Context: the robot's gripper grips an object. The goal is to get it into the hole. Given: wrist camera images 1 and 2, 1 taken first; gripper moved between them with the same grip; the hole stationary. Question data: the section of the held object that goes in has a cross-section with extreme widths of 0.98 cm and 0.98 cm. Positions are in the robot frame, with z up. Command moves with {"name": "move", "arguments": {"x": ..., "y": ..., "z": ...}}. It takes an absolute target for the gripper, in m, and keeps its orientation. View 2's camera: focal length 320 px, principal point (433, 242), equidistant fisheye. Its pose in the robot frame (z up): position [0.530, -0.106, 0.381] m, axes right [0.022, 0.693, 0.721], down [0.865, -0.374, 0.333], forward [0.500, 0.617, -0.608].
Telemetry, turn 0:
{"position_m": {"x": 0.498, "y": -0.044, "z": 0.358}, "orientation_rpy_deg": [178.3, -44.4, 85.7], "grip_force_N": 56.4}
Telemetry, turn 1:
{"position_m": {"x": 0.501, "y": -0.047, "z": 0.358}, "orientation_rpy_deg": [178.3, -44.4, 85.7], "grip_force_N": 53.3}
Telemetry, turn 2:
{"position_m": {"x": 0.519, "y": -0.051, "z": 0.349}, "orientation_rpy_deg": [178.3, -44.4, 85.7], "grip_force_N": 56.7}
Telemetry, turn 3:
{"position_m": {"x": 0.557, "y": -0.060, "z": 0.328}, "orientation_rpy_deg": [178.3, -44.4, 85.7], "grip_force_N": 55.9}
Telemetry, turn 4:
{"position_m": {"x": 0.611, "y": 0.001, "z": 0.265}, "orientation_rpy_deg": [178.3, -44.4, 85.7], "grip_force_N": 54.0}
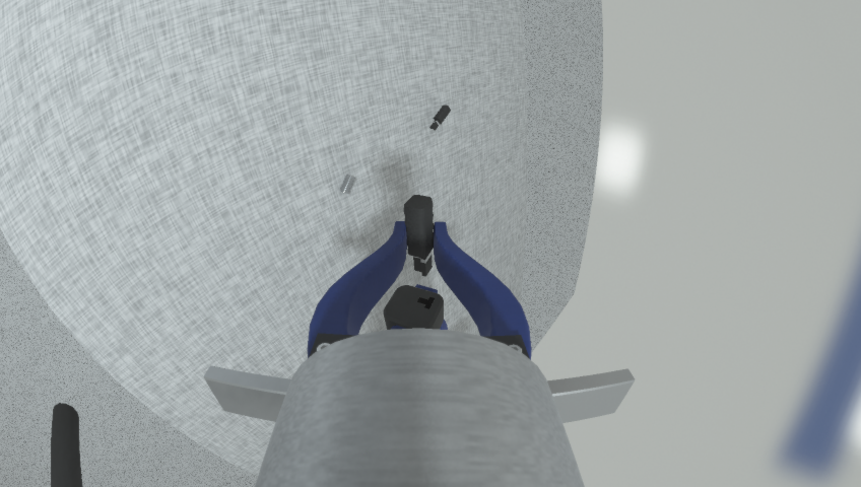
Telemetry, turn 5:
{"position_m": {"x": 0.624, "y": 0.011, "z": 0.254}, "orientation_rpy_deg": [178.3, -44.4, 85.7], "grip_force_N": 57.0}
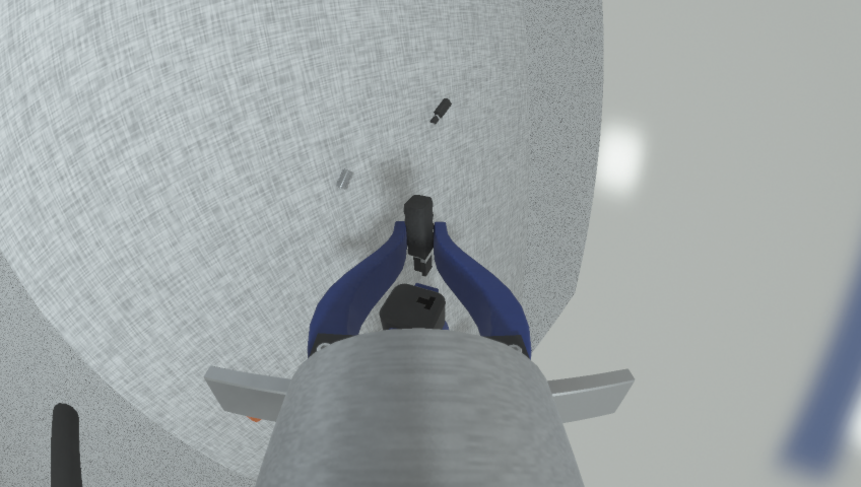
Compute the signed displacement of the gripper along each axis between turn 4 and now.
{"x": 0.013, "y": 0.010, "z": -0.011}
